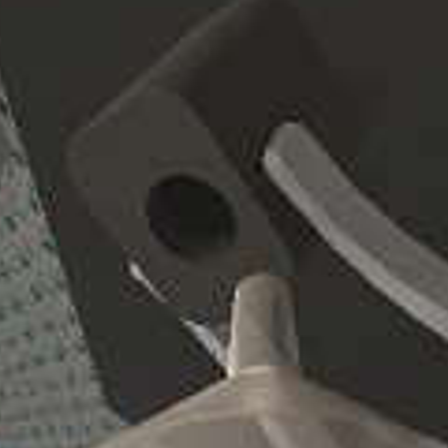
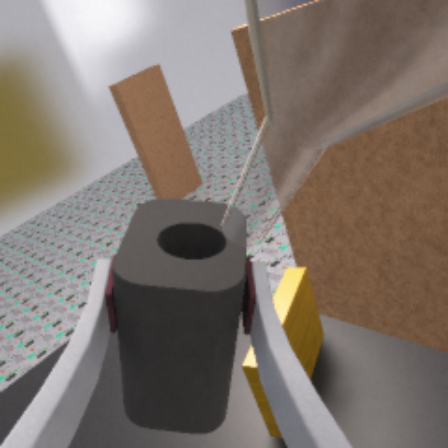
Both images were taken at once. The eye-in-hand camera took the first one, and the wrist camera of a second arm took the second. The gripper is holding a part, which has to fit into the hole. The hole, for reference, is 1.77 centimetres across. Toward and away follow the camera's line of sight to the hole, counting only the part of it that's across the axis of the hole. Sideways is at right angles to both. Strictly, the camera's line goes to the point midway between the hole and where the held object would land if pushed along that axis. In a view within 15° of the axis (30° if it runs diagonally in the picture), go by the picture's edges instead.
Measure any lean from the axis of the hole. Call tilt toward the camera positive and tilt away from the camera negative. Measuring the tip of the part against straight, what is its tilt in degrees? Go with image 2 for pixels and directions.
-12°

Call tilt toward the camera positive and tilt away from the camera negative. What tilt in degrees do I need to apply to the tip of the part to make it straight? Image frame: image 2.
+12°

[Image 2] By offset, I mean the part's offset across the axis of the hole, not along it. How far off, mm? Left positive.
-11.4 mm

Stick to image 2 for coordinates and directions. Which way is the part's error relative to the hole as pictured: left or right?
Right

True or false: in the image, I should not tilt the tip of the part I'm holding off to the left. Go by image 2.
True

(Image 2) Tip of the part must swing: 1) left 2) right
2

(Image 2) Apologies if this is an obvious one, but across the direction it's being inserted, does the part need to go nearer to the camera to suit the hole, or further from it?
further

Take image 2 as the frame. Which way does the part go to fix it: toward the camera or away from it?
Away from the camera, 14.2 mm.

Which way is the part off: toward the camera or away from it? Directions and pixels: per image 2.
Toward the camera, 14.2 mm.
